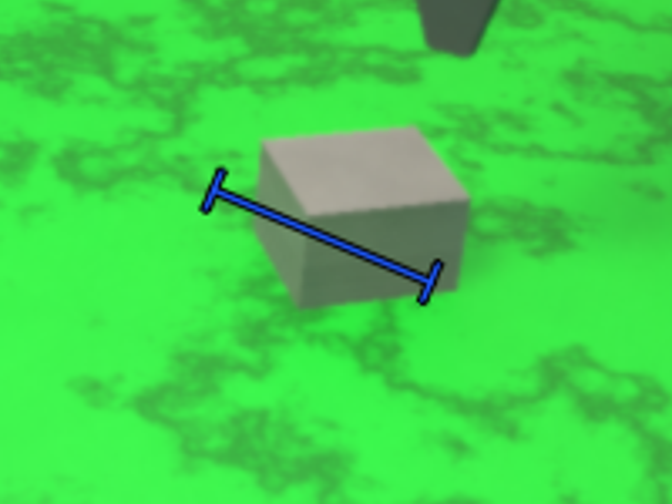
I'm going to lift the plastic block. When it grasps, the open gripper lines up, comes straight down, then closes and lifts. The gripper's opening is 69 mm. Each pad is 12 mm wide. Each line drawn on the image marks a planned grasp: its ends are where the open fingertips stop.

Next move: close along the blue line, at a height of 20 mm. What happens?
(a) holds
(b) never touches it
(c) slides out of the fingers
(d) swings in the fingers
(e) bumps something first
c
